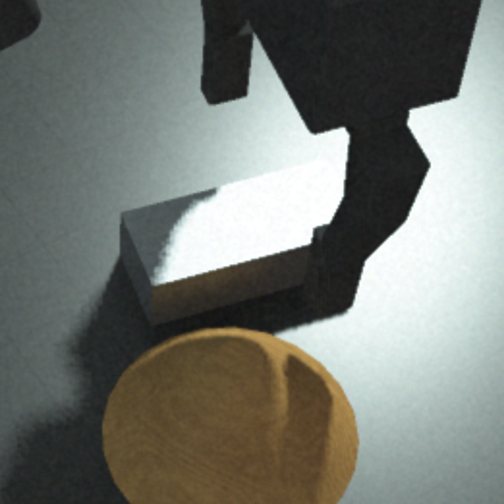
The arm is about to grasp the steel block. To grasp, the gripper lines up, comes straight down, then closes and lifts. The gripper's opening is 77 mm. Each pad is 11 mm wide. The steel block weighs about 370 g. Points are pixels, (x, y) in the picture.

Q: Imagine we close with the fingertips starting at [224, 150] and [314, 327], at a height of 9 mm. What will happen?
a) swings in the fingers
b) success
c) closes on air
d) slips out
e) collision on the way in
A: b
